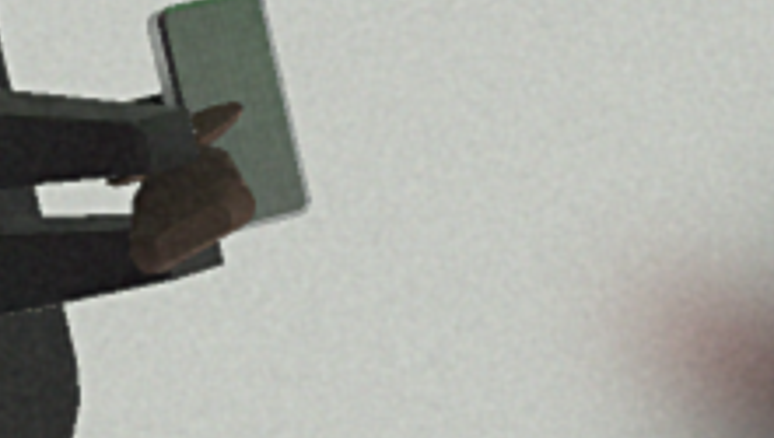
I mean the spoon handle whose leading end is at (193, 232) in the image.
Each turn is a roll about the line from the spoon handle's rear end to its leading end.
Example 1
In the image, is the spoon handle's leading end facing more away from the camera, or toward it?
Toward
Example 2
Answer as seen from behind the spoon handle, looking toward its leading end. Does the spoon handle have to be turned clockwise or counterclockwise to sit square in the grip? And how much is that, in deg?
Counterclockwise, 16 degrees
